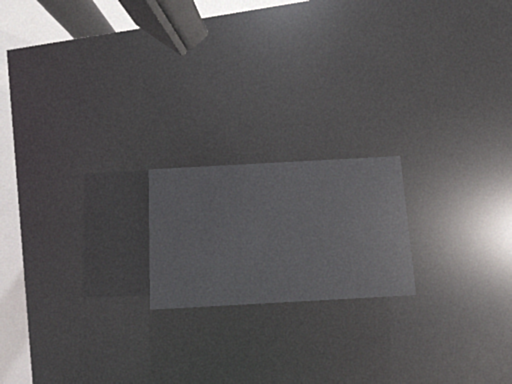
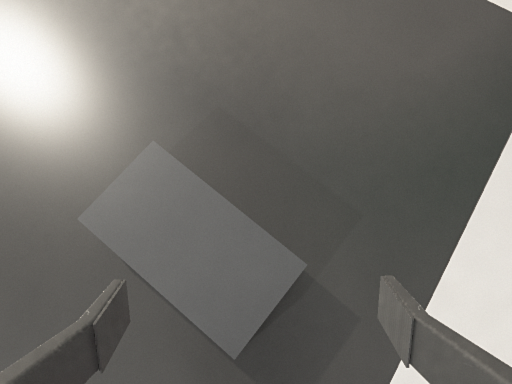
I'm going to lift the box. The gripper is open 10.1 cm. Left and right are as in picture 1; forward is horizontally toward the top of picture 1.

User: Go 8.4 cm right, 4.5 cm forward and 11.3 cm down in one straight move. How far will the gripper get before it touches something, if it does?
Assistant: All the way
